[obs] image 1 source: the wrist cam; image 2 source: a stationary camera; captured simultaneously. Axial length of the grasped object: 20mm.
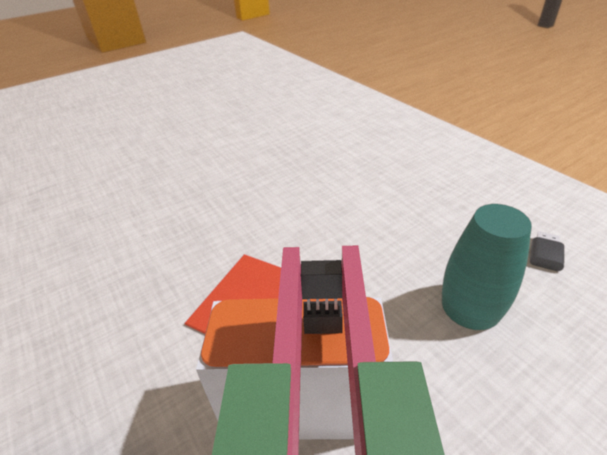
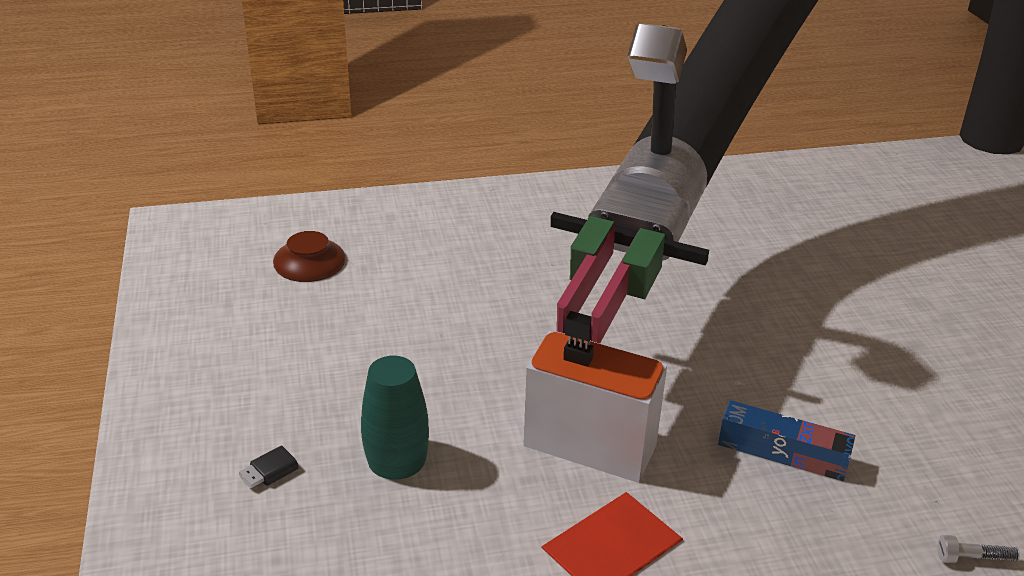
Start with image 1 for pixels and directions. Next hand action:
It's lined up and straight, so slide it straight in.
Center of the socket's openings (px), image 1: [322, 308]
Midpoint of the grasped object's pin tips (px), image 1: [322, 305]
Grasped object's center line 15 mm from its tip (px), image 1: [321, 277]
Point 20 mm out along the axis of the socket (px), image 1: [321, 271]
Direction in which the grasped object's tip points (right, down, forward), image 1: [0.05, 0.80, 0.60]
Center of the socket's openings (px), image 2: [578, 346]
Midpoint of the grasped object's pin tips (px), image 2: [579, 343]
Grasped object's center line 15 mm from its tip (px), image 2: [579, 324]
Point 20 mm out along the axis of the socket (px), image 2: [579, 320]
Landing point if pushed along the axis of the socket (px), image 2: [578, 346]
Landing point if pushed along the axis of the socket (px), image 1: [322, 308]
